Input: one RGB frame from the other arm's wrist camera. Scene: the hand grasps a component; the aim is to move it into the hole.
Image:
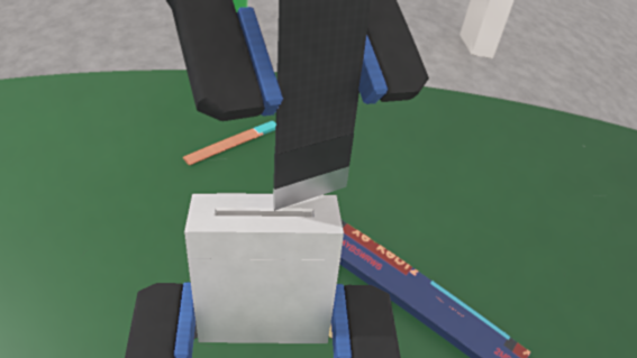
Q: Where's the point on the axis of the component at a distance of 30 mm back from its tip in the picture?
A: [326, 7]

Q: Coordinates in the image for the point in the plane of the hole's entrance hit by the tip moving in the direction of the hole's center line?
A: [310, 199]

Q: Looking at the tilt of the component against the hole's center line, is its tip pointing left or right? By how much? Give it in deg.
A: Left, 1°

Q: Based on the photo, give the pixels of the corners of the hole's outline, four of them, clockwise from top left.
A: [216, 208], [311, 209], [312, 215], [216, 214]

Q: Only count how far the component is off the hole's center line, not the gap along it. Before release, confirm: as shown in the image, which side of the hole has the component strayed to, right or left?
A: Right

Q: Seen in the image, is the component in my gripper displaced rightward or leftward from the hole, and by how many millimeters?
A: Rightward, 6.9 mm

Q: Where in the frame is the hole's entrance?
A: [264, 212]

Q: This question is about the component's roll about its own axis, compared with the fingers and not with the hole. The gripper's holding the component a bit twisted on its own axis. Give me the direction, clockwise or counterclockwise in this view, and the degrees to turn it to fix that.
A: Clockwise, 9°

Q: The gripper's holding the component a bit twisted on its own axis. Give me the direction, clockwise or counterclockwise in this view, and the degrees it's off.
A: Counterclockwise, 9°

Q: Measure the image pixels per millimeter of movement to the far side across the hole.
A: 3.9

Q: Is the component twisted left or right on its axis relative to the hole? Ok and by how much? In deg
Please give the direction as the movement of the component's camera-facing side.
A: Right, 29°

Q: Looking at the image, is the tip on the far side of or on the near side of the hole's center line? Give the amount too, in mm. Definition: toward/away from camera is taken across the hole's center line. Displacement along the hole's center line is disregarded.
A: Far side, 3.8 mm

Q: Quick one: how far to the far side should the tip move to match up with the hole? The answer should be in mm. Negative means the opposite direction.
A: -3.8

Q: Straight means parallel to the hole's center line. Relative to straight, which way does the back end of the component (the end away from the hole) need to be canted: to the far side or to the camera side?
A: Far side

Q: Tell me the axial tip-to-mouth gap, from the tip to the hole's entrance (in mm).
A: 0.5 mm

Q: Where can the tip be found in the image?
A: [310, 197]
